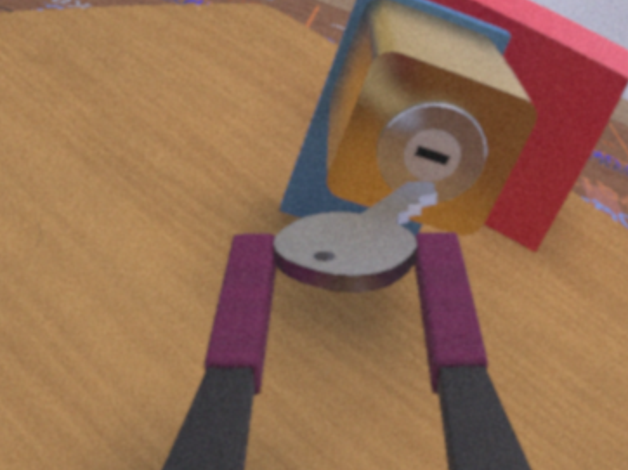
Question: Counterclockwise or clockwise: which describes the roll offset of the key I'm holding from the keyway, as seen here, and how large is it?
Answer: Counterclockwise, 20°.
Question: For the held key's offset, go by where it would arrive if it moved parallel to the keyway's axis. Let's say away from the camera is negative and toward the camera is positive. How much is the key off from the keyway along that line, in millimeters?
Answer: +1.1 mm
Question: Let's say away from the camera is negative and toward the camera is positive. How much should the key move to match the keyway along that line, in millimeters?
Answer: -1.1 mm
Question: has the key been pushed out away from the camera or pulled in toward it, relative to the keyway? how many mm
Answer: pulled in toward the camera, 1.1 mm
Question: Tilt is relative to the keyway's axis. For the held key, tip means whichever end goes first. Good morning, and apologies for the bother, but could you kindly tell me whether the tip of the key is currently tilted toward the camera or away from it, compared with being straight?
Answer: Away
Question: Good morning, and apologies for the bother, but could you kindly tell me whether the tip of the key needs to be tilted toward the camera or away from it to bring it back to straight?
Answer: Toward
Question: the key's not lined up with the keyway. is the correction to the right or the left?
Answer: to the right
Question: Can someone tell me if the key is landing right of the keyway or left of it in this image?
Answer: It's landing left of it.
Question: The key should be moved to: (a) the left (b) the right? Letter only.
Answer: b
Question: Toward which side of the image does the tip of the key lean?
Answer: Right
